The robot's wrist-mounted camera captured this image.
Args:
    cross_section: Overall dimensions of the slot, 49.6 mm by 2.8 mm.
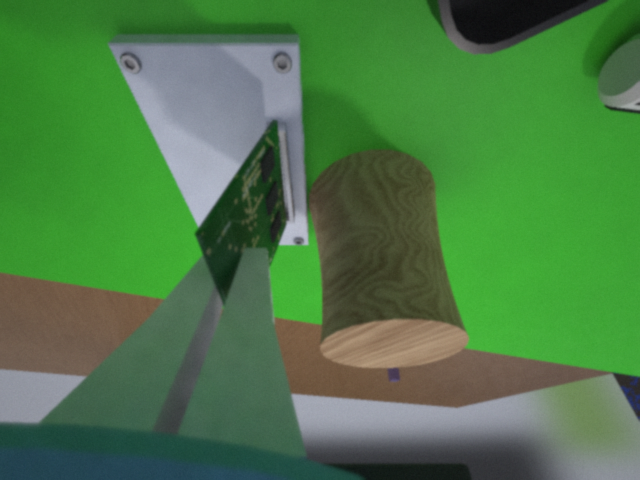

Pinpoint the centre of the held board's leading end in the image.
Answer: [280, 179]
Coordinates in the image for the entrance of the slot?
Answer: [281, 184]
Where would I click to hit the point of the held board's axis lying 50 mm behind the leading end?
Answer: [233, 276]
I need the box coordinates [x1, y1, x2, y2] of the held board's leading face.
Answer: [273, 120, 286, 223]
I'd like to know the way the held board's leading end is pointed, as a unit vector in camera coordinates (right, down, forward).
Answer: [0.18, -0.70, 0.69]
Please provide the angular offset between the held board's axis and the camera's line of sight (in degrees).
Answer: 38°
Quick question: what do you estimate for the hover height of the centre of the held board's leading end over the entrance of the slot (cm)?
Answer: 1.1 cm
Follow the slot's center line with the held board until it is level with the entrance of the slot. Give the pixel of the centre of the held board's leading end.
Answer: [283, 161]
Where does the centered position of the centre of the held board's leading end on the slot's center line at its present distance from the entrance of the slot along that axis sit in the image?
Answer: [279, 201]
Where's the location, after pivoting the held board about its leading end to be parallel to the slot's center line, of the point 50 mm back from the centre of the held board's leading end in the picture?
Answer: [267, 290]
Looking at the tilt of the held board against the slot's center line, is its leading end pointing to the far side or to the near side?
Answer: far side
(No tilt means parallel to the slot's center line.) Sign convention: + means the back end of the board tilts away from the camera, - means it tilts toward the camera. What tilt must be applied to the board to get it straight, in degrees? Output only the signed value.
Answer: +5
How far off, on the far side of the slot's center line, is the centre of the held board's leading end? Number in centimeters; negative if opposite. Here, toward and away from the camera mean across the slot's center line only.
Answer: -1.3
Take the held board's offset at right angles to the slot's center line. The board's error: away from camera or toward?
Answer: Toward the camera.
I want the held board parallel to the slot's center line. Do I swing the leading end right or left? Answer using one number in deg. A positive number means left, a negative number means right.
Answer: +12
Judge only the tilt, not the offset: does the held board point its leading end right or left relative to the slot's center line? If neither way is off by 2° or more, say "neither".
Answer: right
